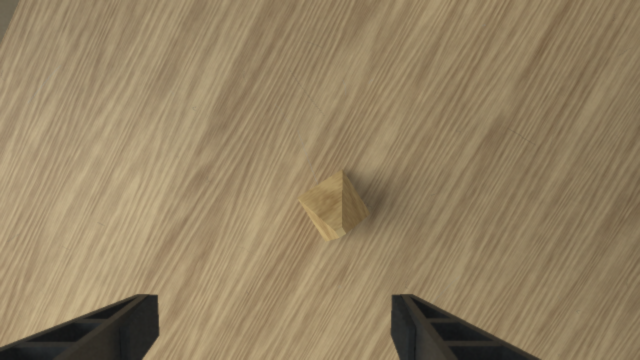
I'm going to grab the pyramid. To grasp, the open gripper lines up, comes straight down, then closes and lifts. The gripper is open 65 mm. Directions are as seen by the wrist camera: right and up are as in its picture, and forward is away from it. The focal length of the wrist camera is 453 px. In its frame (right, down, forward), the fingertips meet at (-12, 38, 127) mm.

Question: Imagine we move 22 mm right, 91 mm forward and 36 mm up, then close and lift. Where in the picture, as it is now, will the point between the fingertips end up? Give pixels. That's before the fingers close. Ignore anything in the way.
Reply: (339, 184)

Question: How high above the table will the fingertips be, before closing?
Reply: 41 mm

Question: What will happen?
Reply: The fingers miss it, and close on air.

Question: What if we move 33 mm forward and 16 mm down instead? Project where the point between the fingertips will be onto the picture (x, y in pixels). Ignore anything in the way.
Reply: (283, 333)

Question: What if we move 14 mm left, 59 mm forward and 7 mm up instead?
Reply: (255, 256)

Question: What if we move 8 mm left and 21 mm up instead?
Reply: (245, 239)
